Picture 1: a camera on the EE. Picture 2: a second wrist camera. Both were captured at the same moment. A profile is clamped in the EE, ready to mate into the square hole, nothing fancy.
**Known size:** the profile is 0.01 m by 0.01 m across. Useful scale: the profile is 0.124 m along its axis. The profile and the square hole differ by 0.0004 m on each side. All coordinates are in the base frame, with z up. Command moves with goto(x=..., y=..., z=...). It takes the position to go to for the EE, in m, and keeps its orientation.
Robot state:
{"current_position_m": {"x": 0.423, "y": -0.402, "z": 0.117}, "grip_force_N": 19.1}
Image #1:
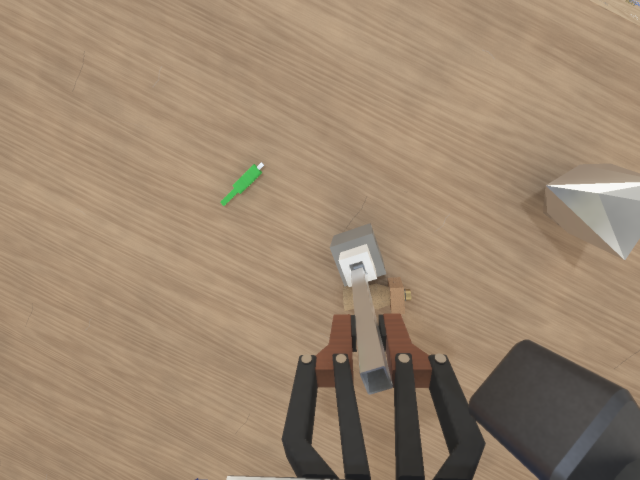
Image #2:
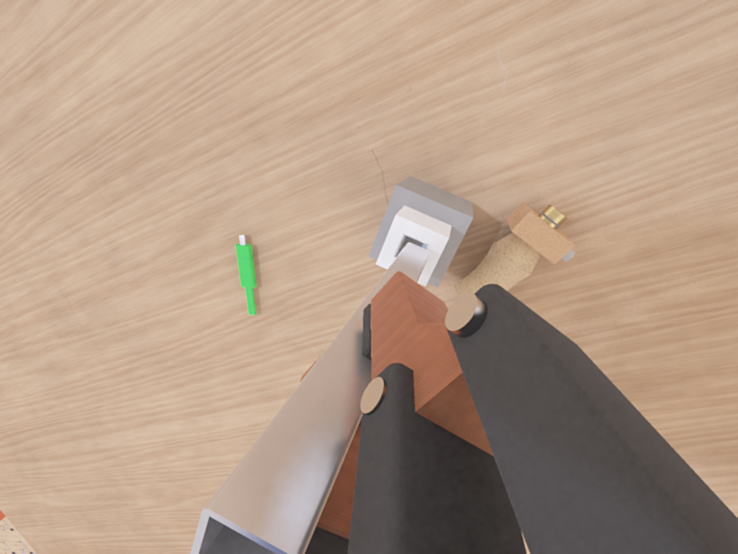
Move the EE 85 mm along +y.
goto(x=0.423, y=-0.317, z=0.117)
